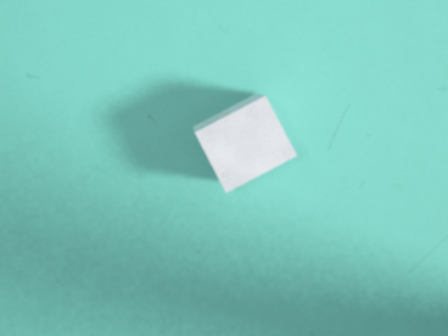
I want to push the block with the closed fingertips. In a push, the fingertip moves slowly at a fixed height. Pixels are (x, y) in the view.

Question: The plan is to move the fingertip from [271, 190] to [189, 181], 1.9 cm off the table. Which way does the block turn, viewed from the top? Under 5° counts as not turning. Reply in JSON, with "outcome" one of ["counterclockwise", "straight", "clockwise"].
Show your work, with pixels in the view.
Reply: In the view, it goes mostly left.
The center of mass is at [242, 140].
The push's line passes below the center of mass.
Pushing left, below the center of mass, turns it clockwise.
Answer: {"outcome": "clockwise"}
